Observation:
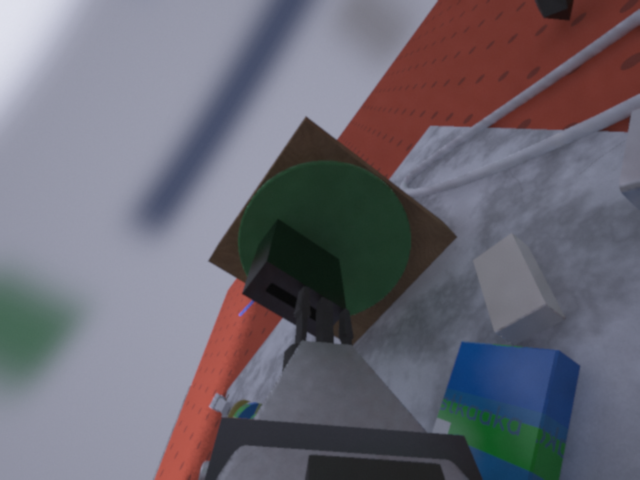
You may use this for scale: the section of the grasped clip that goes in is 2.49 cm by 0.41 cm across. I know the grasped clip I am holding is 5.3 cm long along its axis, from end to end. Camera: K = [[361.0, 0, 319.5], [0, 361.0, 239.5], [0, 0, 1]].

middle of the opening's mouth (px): (294, 302)
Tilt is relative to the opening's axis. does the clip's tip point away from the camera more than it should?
no
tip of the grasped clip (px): (324, 301)
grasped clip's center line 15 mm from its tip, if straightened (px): (325, 325)
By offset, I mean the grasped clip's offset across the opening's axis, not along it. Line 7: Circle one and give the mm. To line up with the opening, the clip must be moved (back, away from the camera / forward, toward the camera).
Back, away from the camera, 1.5 mm
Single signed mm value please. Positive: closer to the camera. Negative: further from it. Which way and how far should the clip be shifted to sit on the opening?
-1.5
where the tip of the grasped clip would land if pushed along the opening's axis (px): (324, 300)
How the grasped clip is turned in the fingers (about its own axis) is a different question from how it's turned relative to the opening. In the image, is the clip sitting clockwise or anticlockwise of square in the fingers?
clockwise
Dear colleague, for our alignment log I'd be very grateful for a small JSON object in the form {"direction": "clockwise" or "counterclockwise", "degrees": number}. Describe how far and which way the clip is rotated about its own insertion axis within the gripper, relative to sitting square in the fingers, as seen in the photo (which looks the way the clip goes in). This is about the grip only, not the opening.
{"direction": "clockwise", "degrees": 29}
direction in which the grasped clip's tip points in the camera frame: [0.01, -0.55, 0.83]
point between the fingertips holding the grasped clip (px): (321, 372)
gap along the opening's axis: 1.3 mm
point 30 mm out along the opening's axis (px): (290, 354)
